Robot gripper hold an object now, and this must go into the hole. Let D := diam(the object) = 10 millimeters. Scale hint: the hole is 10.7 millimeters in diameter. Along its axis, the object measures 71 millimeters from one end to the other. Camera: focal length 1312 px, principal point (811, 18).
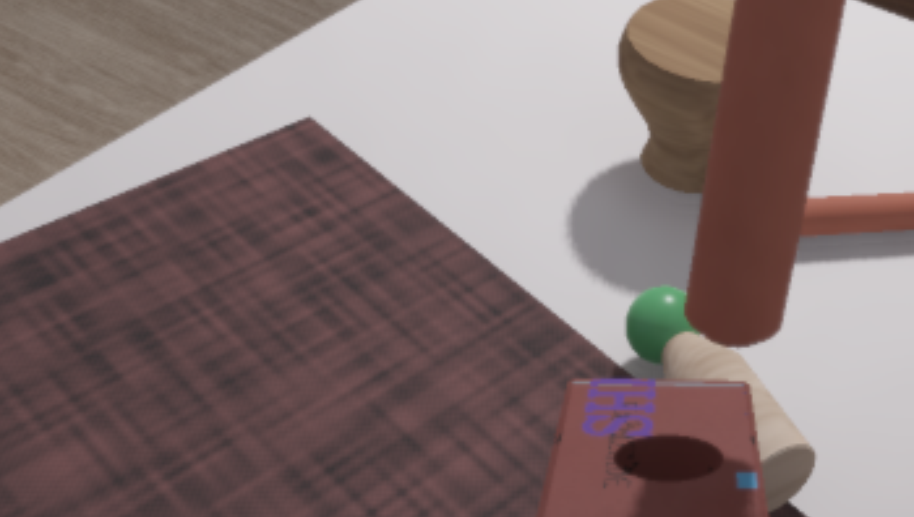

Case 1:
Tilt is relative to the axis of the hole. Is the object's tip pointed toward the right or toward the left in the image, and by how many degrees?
Toward the left, 6°
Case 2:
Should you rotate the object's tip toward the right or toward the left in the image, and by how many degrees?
Toward the right, 6°
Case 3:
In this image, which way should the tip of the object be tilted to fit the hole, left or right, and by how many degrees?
Right, 6 degrees
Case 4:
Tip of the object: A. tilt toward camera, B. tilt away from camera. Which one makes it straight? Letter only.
A
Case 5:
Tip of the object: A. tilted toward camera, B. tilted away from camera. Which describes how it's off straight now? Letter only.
B
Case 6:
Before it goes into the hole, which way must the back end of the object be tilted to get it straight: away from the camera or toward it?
The back end must be tilted 17° away from the camera.
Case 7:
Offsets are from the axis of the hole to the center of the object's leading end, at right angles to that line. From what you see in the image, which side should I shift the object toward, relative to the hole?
The left
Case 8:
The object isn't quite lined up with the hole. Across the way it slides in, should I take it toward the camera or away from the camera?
toward
